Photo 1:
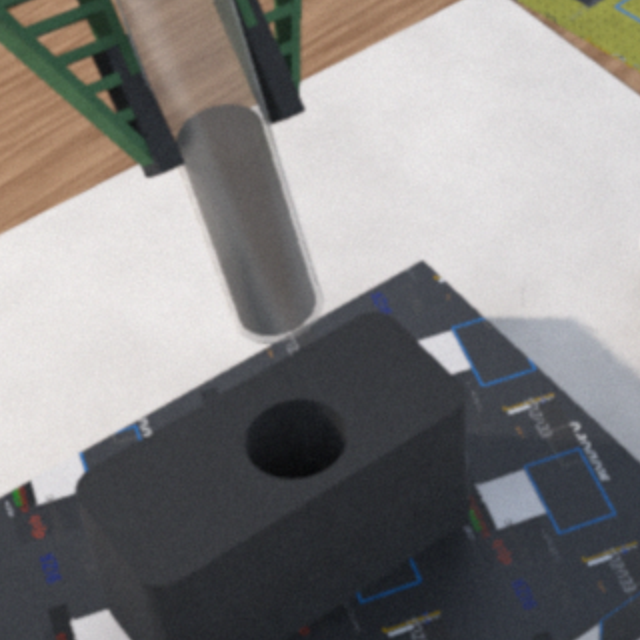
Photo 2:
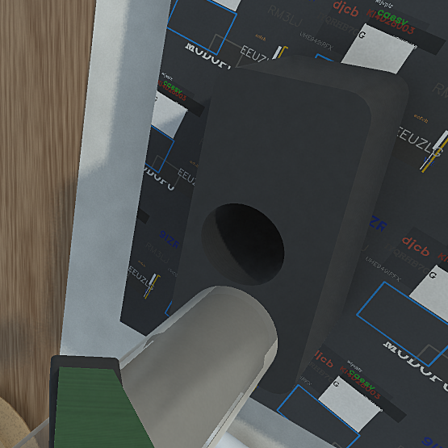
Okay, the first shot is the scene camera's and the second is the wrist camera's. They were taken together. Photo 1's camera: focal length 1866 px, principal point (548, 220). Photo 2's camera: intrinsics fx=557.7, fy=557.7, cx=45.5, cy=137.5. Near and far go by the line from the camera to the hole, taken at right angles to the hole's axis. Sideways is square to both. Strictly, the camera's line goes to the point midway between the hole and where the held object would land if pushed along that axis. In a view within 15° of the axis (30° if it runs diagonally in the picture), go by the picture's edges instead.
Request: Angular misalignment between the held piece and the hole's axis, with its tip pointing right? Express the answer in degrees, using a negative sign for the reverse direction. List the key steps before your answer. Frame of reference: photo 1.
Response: Tip at (278, 310)
50 mm back along its center line: (233, 176)
If it were straight, that would be at (258, 173)
The difference has a component of 25.3 px left
At about 4.1 px/mm, that's 25.3 / 4.1 = 6.2 mm
Its tail end leans asin(6.2 / 50) = 7° that way, so its tip points right
So: 7
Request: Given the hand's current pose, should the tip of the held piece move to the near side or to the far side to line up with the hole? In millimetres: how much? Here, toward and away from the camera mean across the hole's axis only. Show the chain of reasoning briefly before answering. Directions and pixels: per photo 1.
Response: Photo 1: tip at (278, 310), hole at (296, 438)
Photo 2: tip at (231, 329), hole at (240, 244)
Let g be the gap along the axis, d the offset away from photo 1's camera, and s the offset to the right in photo 1
s ≈ 0.2 mm
In photo 1 it looks 34.2 mm out along the axis: 0.63 g + 0.77 d = 34.2
In photo 2 it looks 15.6 mm across the axis (down is positive): 1.0 d + 0.08 s = 15.6
Solving: g = 35.2 mm, d = 15.6 mm
So: near side, 15.6 mm
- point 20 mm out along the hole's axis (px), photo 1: (289, 391)
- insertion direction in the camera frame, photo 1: [0.00, 0.71, 0.70]
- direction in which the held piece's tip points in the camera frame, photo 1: [0.12, 0.69, 0.71]
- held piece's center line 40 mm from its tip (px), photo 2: (168, 398)
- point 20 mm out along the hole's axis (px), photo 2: (213, 265)
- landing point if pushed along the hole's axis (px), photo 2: (277, 282)
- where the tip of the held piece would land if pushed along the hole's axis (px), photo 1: (290, 395)
